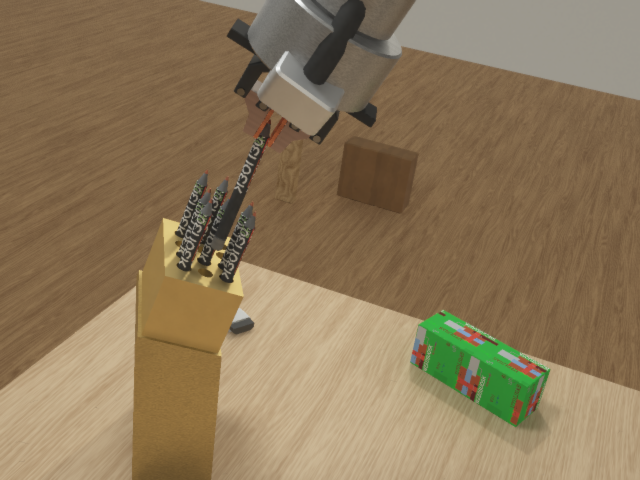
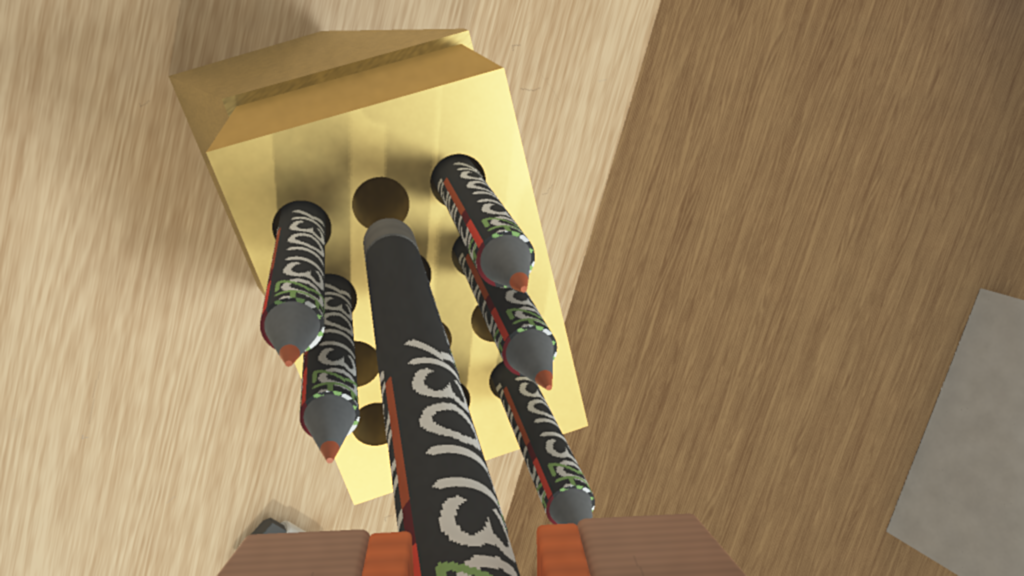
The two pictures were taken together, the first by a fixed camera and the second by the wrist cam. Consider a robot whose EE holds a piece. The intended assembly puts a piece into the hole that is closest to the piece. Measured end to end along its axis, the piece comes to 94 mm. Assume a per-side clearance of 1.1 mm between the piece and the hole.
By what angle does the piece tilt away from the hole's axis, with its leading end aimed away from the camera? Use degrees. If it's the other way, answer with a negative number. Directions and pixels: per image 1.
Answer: -0.3
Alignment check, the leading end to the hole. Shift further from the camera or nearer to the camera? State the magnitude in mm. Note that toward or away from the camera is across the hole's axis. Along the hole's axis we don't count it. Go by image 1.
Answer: Nearer, 0.4 mm
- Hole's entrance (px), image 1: (205, 272)
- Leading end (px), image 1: (215, 248)
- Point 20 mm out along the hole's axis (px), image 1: (216, 247)
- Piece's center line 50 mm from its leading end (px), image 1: (243, 182)
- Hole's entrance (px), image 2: (381, 204)
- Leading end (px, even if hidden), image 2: (388, 240)
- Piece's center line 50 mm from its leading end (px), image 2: (423, 402)
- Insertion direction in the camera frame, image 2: [-0.22, -0.38, 0.90]
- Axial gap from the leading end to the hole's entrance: 19.5 mm
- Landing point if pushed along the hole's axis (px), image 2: (381, 206)
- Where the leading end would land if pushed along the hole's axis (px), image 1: (205, 272)
